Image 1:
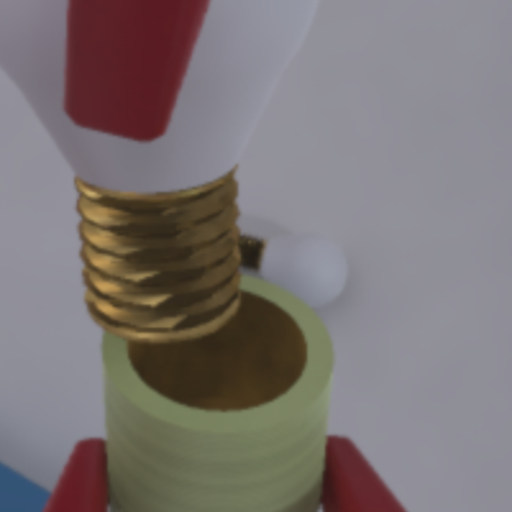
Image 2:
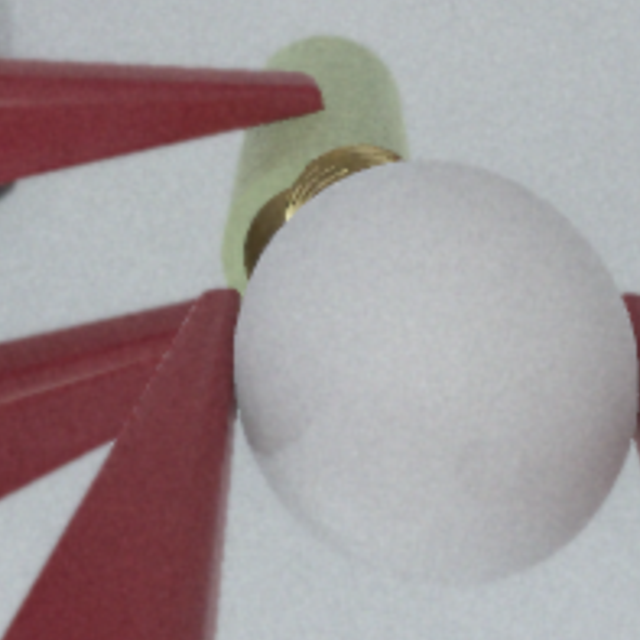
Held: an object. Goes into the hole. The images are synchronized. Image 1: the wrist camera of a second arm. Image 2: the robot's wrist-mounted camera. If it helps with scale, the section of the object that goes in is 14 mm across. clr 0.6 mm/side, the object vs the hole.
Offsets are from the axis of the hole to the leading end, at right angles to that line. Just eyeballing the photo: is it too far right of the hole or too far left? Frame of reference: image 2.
It's too far right.

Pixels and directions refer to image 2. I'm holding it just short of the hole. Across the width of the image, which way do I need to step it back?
To the left.

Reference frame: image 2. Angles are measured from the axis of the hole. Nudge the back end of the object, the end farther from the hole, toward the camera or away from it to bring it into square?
Away from it

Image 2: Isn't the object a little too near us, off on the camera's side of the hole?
Yes

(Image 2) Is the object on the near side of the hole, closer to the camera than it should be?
Yes

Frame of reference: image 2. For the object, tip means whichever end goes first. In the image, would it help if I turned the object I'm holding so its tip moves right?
Yes

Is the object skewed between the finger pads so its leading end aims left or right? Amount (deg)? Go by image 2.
Left, 8.9 degrees
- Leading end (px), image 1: (163, 303)
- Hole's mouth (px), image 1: (216, 344)
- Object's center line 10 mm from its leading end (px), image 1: (156, 200)
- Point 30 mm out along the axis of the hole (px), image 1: (223, 23)
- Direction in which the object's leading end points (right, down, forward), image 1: [0.08, 0.94, 0.33]
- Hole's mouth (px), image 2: (323, 256)
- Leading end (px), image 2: (355, 213)
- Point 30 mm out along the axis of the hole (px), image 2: (320, 439)
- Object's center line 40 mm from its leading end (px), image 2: (466, 430)
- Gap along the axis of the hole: 1.2 mm
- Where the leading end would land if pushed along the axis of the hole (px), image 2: (355, 207)
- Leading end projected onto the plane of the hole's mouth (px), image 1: (163, 314)
